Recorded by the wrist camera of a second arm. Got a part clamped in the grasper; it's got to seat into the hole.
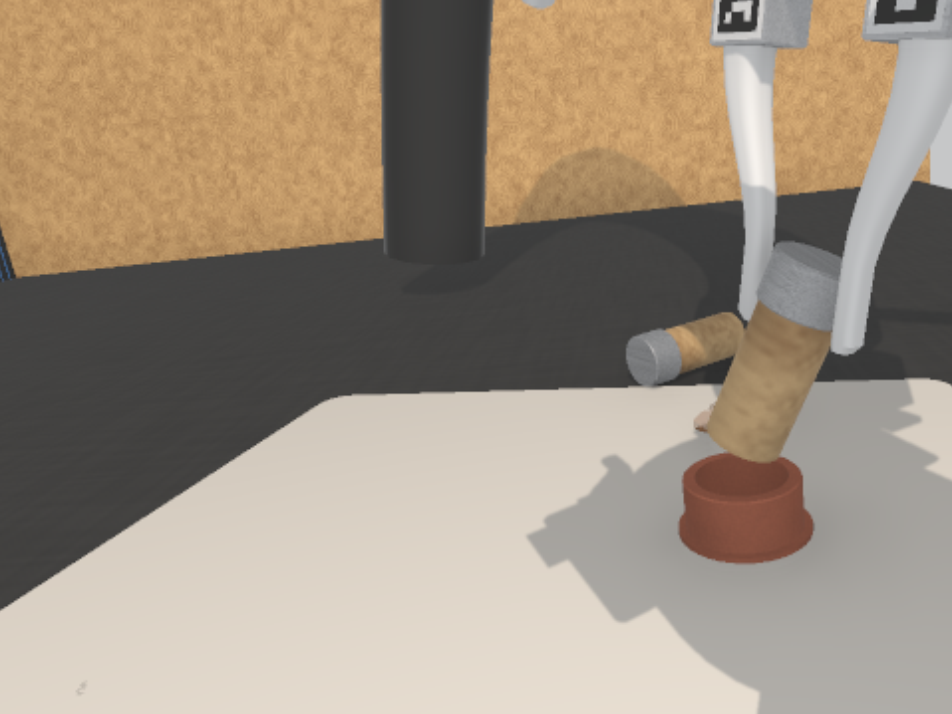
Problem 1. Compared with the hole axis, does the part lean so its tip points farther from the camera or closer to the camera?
farther
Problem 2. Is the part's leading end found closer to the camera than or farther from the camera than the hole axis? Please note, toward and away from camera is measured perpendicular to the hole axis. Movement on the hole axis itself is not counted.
closer
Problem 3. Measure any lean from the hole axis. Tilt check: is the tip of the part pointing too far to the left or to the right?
left
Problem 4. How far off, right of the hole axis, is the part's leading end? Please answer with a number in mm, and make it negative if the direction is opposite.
1.0
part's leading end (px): (743, 439)
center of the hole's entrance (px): (741, 474)
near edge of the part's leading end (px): (742, 458)
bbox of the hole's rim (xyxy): [694, 455, 788, 496]
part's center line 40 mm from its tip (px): (811, 283)
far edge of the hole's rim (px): (740, 455)
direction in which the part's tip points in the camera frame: [-0.29, 0.87, 0.40]
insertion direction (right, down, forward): [0.11, 0.96, 0.27]
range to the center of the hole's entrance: 19.7 cm
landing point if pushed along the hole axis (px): (745, 481)
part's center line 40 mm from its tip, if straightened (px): (731, 269)
